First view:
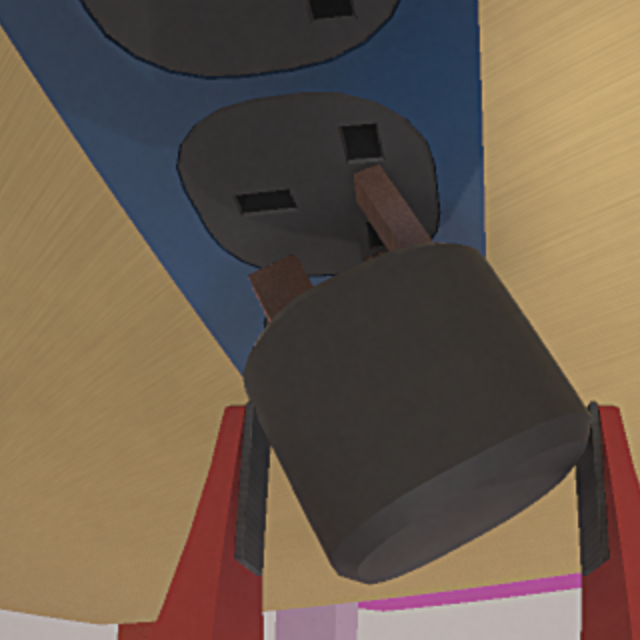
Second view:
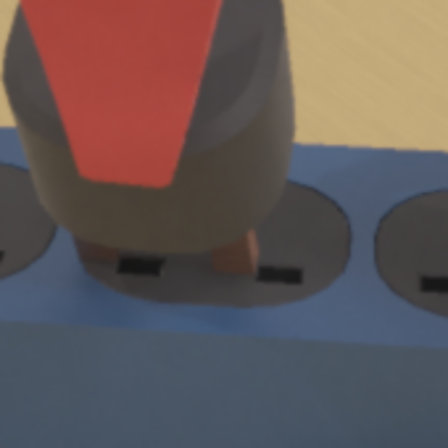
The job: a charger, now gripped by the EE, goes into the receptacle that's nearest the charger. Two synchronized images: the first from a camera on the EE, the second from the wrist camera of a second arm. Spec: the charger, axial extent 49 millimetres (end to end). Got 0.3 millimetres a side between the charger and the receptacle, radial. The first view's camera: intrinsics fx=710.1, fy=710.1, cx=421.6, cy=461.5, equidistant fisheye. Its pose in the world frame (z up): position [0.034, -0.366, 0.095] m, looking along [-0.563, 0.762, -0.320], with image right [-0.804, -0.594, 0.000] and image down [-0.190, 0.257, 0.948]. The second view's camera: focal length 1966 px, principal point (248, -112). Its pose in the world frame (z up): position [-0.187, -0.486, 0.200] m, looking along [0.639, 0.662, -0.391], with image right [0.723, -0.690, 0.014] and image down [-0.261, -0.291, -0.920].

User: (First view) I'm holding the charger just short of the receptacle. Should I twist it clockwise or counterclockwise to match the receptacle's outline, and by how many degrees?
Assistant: Counterclockwise, 5 degrees.

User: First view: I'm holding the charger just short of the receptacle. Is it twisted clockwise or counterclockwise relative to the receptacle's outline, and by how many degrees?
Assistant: Clockwise, 5 degrees.

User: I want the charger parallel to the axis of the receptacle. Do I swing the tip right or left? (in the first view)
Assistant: right

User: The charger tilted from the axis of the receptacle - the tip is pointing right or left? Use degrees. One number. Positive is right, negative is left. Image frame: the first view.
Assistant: -28

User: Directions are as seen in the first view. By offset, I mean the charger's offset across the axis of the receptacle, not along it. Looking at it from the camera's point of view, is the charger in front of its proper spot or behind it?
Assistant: behind

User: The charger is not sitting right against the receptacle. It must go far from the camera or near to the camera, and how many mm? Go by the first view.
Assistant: Near to the camera, by 6 mm.

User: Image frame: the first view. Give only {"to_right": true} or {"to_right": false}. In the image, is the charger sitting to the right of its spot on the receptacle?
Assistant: {"to_right": true}
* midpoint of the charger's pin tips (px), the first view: (316, 249)
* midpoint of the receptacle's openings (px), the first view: (312, 198)
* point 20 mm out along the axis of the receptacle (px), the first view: (301, 308)
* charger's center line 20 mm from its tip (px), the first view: (373, 347)
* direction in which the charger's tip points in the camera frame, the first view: [-0.48, -0.84, 0.27]
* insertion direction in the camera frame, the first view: [0.00, -0.95, 0.32]
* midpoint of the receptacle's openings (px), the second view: (215, 236)
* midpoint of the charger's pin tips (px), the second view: (178, 203)
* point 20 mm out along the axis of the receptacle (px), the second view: (216, 128)
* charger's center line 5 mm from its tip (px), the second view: (175, 187)
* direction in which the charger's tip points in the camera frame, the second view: [0.08, 0.63, 0.77]
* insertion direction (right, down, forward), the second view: [-0.01, 0.92, 0.39]
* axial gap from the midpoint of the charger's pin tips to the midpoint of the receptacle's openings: 0.006 m
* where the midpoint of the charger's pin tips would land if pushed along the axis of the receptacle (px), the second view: (178, 233)
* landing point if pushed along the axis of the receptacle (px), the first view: (318, 221)
